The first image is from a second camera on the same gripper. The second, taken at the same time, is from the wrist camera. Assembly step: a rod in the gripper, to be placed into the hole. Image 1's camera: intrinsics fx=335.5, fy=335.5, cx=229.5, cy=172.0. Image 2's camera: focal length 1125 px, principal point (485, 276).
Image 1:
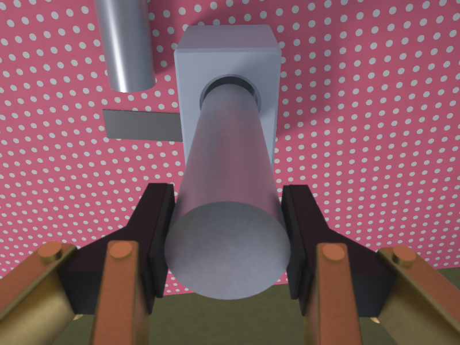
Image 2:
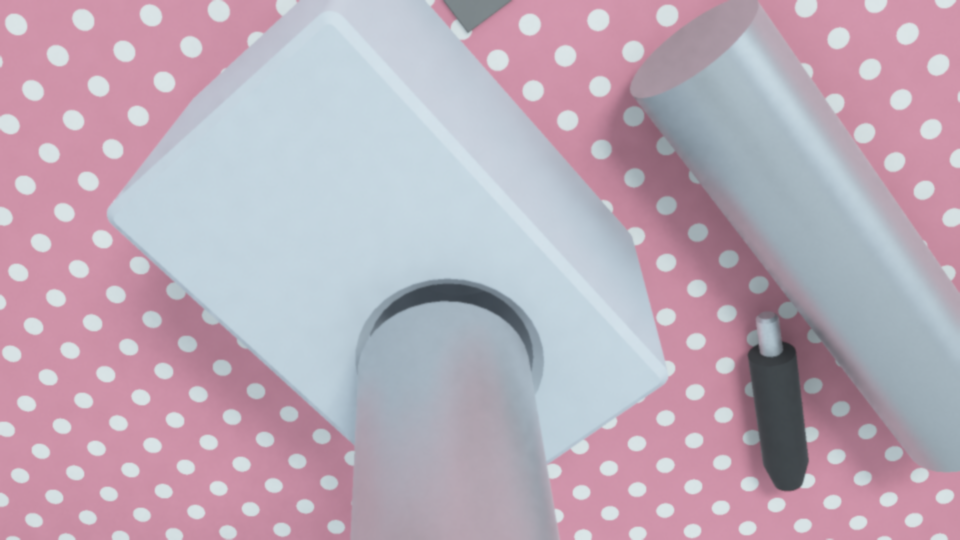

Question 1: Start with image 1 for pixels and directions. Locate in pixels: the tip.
(229, 112)
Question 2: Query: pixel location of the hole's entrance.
(230, 104)
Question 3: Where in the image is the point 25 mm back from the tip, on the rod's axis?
(229, 127)
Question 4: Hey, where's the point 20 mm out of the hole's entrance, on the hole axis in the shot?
(230, 119)
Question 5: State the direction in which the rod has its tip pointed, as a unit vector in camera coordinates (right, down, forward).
[0.00, -0.46, 0.89]
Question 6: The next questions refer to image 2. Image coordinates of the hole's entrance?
(449, 362)
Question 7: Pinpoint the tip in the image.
(444, 373)
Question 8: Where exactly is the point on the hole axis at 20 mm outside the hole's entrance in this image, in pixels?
(445, 422)
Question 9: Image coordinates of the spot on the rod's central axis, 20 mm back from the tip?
(448, 444)
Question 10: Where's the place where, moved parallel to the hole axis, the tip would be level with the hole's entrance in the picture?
(445, 355)
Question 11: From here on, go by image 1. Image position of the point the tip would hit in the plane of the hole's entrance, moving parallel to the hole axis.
(229, 107)
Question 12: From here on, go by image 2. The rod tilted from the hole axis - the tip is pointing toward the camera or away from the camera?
Toward
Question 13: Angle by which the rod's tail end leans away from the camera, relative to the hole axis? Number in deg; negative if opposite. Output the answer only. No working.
5
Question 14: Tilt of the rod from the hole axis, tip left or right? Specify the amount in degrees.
Left, 5°
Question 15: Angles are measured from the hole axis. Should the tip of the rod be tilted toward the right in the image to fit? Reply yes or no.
yes
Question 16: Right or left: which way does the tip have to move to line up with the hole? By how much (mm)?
Right, 1 mm
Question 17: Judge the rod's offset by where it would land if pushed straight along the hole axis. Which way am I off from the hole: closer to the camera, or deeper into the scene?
Closer to the camera.
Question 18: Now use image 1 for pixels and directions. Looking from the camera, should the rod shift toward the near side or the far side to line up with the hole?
Near side
